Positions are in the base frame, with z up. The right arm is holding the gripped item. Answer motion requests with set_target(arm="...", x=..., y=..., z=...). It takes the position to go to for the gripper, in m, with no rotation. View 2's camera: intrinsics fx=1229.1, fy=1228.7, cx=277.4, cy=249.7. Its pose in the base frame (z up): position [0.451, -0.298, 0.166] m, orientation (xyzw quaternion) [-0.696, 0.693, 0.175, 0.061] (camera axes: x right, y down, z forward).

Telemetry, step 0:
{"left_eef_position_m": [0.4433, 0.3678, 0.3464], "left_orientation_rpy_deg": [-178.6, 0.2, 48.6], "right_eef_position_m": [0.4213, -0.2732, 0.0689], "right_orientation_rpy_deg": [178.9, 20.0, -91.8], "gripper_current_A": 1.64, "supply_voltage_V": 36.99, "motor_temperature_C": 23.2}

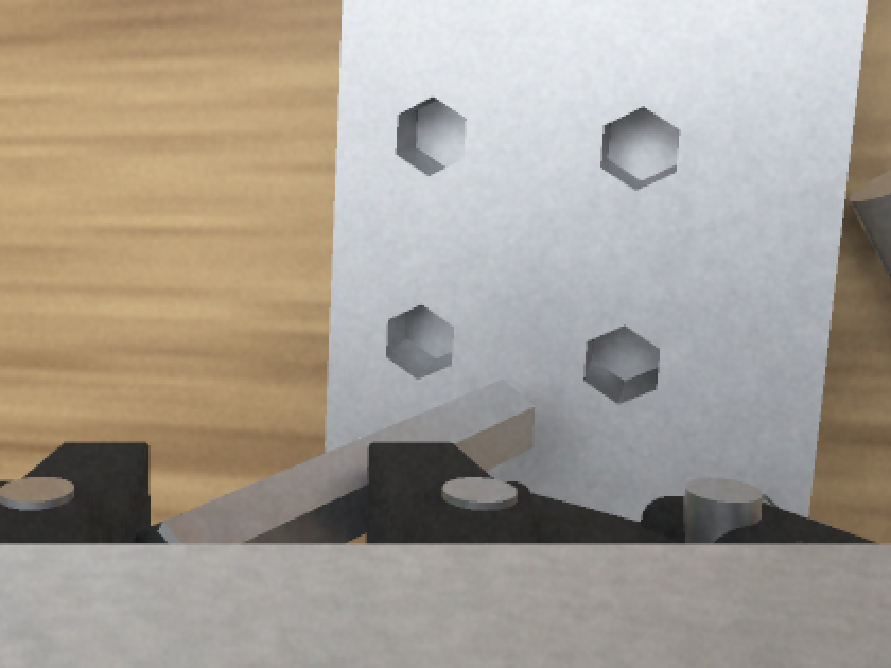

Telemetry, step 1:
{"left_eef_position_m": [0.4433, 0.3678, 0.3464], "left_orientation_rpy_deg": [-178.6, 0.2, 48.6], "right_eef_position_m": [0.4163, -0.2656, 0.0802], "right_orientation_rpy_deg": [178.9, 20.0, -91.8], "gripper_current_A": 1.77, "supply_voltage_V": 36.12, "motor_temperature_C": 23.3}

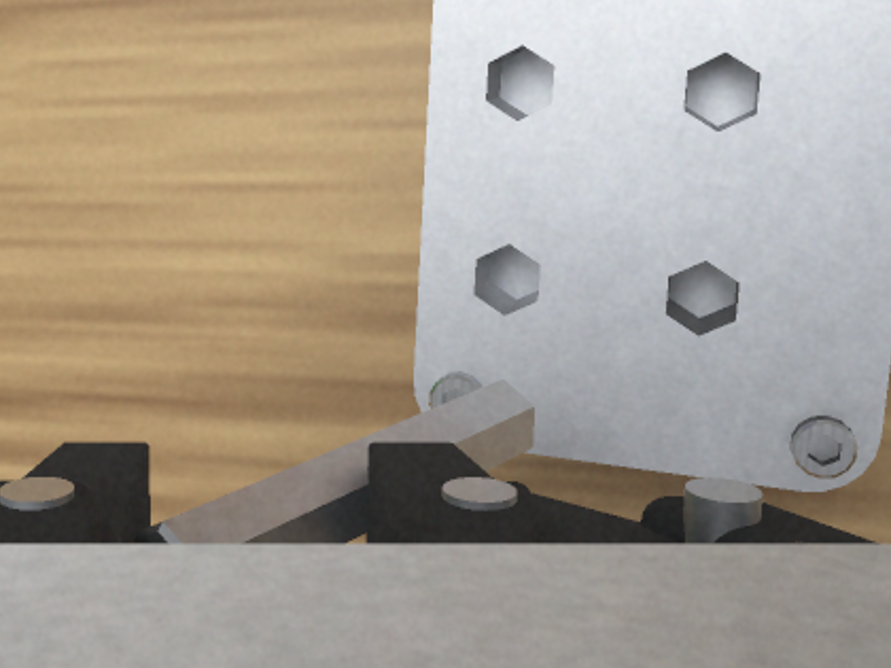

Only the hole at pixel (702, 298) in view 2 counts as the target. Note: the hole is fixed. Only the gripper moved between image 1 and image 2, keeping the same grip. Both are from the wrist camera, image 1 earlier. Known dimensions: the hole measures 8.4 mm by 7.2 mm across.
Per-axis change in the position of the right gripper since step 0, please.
[-0.0050, 0.0076, 0.0113]
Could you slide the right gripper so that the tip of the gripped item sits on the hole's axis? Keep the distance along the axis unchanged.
set_target(arm="right", x=0.4237, y=-0.2829, z=0.0802)
